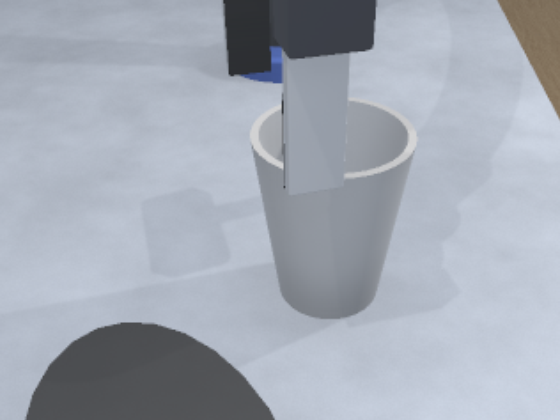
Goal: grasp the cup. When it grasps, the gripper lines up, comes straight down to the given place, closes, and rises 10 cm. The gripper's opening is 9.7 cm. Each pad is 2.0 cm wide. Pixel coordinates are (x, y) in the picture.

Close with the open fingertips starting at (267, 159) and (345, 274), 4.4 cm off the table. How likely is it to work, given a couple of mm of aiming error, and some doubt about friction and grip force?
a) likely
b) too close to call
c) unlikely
a
